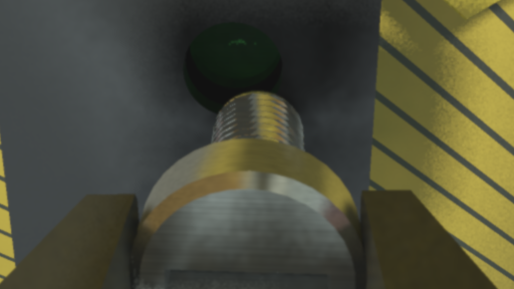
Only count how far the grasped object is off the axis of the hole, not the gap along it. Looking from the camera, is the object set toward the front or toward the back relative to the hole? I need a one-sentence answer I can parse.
It is set toward the back.
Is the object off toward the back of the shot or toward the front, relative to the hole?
Toward the back
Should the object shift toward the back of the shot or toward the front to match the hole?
Toward the front
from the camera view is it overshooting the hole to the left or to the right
to the right
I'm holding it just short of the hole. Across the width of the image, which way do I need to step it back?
To the left.
